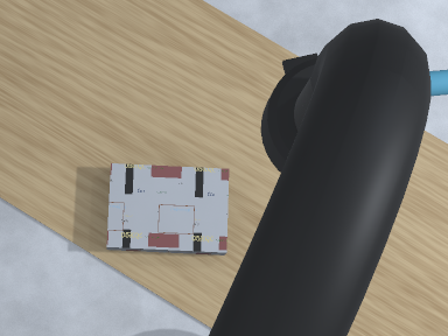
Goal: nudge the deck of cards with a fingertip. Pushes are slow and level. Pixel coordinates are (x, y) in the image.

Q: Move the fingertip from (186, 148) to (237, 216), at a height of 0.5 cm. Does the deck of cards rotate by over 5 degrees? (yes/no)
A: yes
